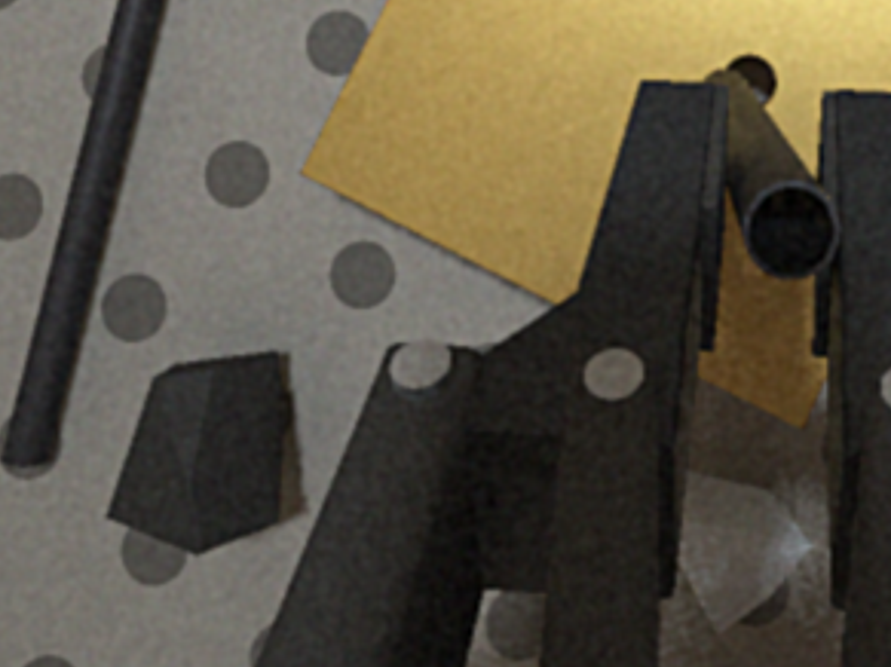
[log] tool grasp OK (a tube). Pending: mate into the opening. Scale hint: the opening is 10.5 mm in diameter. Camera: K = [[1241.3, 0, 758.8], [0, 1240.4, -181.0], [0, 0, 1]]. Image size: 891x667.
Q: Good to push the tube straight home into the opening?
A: No. Swing the tube's back end 6° to the left, pivoting on its tip. Move the tube 3.7 mm to the right. Then push it straight in.
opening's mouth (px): (749, 82)
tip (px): (723, 94)
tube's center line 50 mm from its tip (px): (746, 140)
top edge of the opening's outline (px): (749, 54)
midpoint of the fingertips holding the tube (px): (772, 158)
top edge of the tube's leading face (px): (723, 68)
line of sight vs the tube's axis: 7°
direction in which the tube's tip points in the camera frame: [-0.09, 0.10, 0.99]
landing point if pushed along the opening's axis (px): (729, 80)
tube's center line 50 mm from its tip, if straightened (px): (705, 138)
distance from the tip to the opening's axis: 3.7 mm
